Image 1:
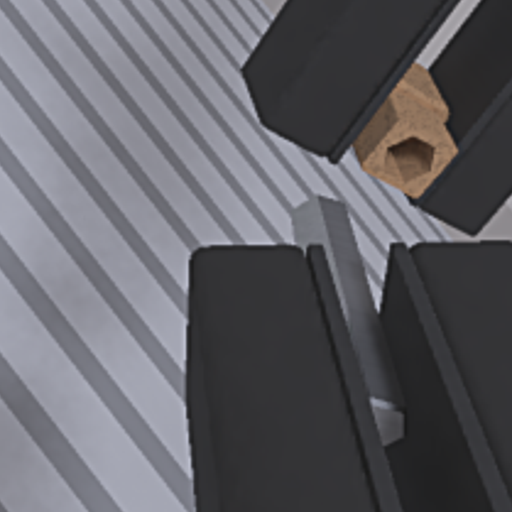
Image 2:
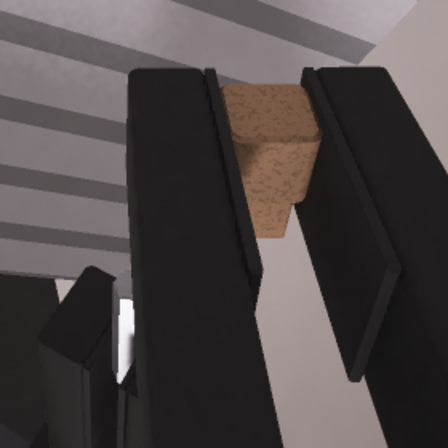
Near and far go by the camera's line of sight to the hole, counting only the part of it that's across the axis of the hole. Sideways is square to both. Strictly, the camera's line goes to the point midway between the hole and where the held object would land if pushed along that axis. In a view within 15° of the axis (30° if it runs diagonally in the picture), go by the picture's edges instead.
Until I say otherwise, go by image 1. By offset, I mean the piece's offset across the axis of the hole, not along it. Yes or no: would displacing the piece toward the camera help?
No
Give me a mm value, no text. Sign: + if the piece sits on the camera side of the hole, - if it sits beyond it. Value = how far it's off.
13.3
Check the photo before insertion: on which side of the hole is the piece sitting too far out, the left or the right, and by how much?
The left, 13.3 mm
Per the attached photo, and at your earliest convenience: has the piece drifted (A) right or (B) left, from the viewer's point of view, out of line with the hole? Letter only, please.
B
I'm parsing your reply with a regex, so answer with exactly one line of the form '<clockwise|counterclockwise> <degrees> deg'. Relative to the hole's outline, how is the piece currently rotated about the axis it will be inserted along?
counterclockwise 9.7 deg
